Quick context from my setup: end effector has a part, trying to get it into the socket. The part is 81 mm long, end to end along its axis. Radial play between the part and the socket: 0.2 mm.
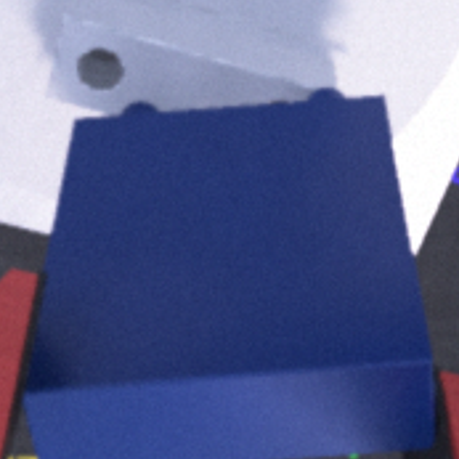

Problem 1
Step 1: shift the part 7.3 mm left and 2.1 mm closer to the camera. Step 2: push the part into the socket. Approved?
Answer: No. Turn the part 22° clockwise, as seen from its back end. Then make that move, and slide it straight in.
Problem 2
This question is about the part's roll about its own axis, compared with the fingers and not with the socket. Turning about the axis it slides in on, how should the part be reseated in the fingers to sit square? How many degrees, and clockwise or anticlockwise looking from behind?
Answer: 22 degrees clockwise
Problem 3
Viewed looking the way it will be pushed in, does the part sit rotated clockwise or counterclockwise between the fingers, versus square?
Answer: counterclockwise
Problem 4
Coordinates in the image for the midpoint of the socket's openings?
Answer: (192,96)
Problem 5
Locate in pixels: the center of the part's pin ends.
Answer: (234,111)
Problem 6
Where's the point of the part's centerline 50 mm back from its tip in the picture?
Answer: (232,278)
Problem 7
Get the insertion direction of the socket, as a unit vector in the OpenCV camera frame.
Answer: [-0.04, -0.63, 0.78]
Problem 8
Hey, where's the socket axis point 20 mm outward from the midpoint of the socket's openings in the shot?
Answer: (188,154)
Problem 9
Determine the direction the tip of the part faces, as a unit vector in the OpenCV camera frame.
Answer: [-0.04, -0.63, 0.78]
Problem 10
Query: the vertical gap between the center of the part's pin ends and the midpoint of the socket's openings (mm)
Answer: 0.9 mm
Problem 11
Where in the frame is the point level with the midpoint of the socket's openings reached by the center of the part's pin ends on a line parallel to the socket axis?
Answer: (234,109)
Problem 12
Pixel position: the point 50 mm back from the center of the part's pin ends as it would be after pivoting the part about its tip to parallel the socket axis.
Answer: (232,278)
